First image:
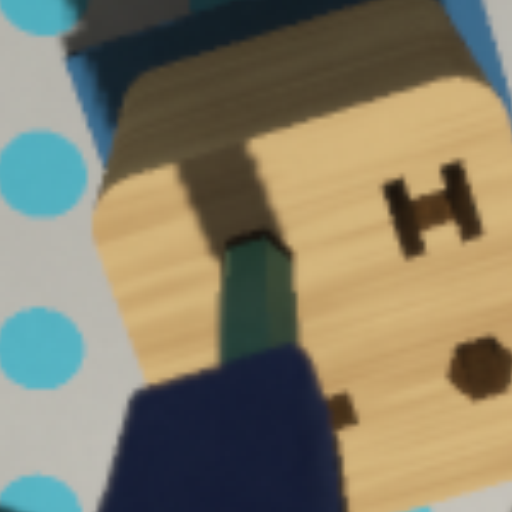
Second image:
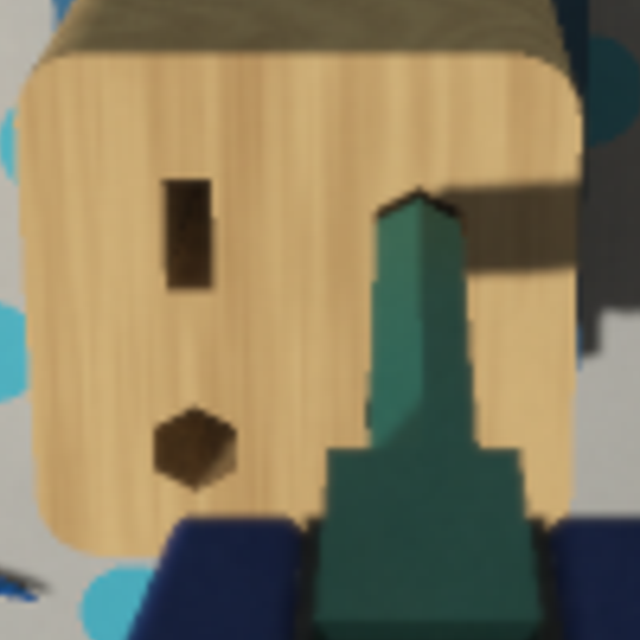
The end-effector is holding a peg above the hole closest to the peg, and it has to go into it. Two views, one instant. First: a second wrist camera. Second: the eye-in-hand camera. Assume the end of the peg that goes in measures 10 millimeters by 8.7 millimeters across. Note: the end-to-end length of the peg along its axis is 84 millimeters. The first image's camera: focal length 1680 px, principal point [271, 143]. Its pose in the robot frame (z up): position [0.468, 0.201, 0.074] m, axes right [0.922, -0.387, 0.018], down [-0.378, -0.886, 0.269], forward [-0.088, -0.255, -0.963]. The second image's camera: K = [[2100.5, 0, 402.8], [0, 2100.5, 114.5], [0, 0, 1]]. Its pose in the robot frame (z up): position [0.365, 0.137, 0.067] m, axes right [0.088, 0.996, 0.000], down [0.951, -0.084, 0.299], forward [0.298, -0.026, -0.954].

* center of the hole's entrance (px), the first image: [257, 264]
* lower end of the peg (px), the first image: [255, 274]
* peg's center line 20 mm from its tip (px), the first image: [257, 332]
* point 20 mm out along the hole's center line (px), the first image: [258, 320]
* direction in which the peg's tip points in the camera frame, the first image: [-0.02, -0.27, 0.96]
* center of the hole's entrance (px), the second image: [417, 235]
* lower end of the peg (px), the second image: [418, 246]
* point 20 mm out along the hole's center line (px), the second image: [419, 311]
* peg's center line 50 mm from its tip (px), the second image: [422, 476]
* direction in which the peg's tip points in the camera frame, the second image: [0.00, -0.30, 0.95]
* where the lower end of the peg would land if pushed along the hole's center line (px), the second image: [417, 233]
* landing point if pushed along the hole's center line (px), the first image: [255, 264]
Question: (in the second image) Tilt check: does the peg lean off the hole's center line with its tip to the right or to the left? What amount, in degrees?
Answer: 0°
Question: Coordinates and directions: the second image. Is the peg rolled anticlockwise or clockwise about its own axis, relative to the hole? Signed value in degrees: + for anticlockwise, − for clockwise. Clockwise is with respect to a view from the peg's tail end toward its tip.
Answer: 0
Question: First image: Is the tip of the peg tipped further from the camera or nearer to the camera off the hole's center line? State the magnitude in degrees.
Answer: 0°
